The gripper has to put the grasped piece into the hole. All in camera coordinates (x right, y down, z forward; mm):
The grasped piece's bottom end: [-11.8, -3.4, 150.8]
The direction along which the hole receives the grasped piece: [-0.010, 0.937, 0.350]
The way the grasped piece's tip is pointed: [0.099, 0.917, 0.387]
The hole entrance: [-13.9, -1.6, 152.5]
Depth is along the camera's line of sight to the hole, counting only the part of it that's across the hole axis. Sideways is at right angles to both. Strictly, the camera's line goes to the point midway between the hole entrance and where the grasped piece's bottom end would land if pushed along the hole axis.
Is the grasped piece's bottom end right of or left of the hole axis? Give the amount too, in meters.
0.002 m right
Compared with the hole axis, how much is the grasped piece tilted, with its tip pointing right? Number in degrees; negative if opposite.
+6.4
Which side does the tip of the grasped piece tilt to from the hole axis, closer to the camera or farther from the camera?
Farther
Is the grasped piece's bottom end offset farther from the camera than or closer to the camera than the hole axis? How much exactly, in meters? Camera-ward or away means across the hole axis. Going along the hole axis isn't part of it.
0.001 m closer
